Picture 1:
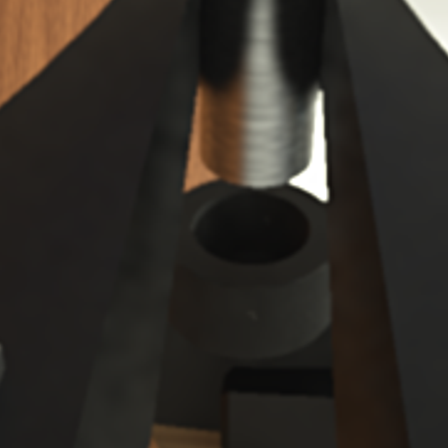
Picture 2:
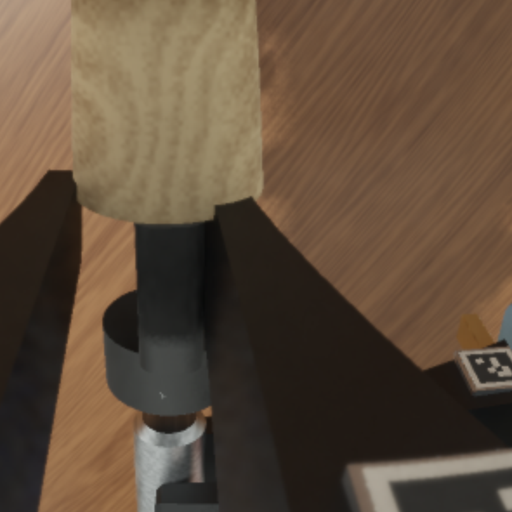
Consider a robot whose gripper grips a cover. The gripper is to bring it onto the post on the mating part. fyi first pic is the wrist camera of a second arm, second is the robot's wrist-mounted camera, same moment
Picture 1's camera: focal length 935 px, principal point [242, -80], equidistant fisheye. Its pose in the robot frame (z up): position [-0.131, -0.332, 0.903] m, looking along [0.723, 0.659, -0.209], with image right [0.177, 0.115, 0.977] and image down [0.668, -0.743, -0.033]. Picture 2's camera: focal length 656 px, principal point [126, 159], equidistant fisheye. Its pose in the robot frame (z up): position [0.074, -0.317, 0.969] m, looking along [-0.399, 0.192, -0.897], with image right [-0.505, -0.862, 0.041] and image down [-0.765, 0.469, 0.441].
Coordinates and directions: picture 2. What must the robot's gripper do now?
It's lined up and straight, so push it straight on.
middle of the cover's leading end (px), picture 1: [251, 226]
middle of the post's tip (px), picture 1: [256, 164]
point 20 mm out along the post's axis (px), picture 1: [251, 275]
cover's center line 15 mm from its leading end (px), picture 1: [248, 303]
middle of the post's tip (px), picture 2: [169, 415]
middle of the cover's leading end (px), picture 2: [170, 374]
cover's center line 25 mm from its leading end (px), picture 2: [169, 264]
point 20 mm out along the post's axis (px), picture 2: [168, 336]
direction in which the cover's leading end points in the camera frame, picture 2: [0.04, 0.95, 0.32]
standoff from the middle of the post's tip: 11 mm
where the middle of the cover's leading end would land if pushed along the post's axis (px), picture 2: [170, 414]
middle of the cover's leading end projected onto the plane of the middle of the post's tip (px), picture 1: [253, 165]
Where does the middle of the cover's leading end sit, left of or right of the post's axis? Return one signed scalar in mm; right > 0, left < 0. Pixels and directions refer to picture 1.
0
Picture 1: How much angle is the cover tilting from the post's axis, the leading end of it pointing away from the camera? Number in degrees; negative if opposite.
0
